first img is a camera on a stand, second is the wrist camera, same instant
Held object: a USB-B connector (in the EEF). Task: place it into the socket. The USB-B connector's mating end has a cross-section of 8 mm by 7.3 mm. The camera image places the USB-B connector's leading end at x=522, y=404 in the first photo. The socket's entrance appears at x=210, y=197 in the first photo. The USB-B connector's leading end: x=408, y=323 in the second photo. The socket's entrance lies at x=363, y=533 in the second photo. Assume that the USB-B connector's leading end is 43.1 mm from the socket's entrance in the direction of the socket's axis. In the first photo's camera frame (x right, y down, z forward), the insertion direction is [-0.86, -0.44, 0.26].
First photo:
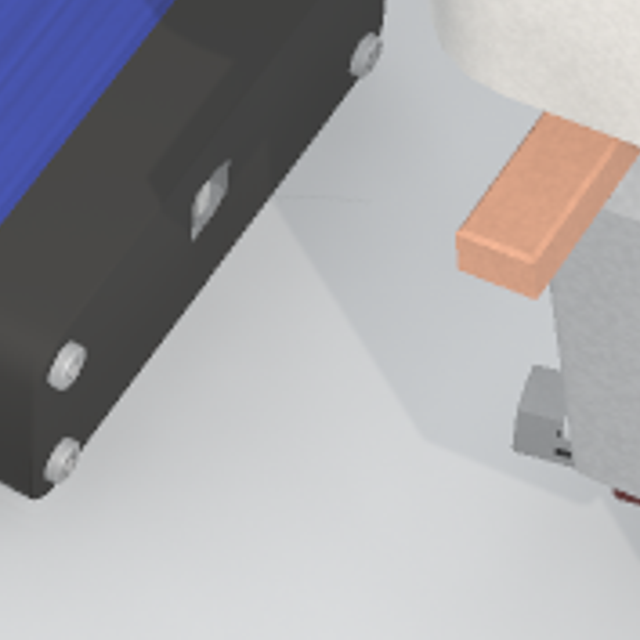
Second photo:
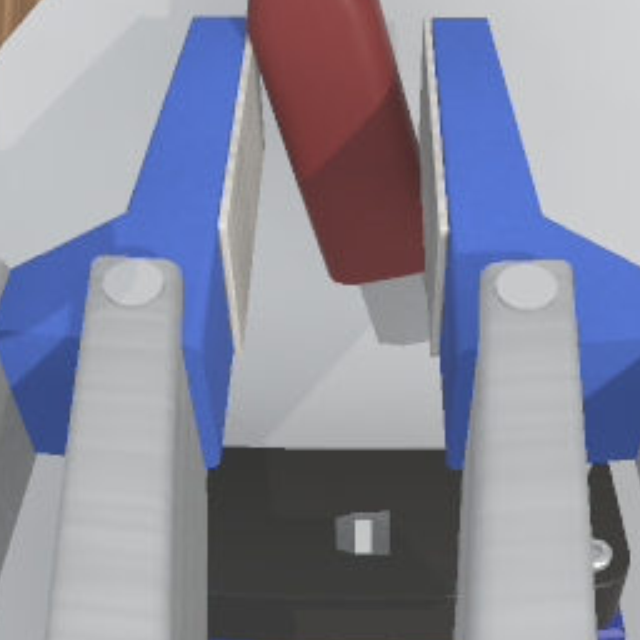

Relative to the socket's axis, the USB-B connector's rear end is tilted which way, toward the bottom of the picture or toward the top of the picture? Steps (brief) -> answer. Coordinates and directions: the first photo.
Leading end at x=522, y=404
10 mm back along its center line: x=611, y=428
If it were straight, that would be at x=602, y=445
The difference has a component of 19.0 px toward the top of the picture
At about 9.17 px/mm, that's 19.0 / 9.17 = 2.1 mm
Its rear end leans asin(2.1 / 10) = 12° that way, so its leading end points toward the bottom of the picture
=> Up
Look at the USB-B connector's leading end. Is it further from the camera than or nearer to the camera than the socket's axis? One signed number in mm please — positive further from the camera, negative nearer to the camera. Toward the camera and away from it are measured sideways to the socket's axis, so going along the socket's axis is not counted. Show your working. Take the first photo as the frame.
The first photo: leading end at x=522, y=404, socket at x=210, y=197
The second photo: leading end at x=408, y=323, socket at x=363, y=533
Let g be the gap along the axis, d the offset away from the first photo's camera, and s the offset downward in the first photo
s ≈ 4.7 mm
In the first photo it looks 40.7 mm out along the axis: 0.96 g + 0.27 d = 40.7
In the second photo it looks 5.5 mm across the axis (right is positive): -0.54 d + 0.84 s = 5.5
Solving: g = 43.2 mm, d = -2.9 mm
=> -2.9
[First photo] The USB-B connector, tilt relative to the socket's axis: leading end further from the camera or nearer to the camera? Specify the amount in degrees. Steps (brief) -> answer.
If it were straight, the USB-B connector would be seen about 78° from end-on
It's seen about 85° from end-on
Its rear end leans 85 - 78 = 7° further from the camera, so its leading end points nearer to the camera
=> 7° nearer
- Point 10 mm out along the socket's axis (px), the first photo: x=287, y=236
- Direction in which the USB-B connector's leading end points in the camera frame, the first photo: [-0.95, -0.26, 0.15]
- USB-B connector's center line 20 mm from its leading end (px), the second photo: x=369, y=199
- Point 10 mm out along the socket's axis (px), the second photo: x=363, y=492
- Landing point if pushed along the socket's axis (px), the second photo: x=401, y=532
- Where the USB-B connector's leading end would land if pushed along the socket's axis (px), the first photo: x=185, y=232
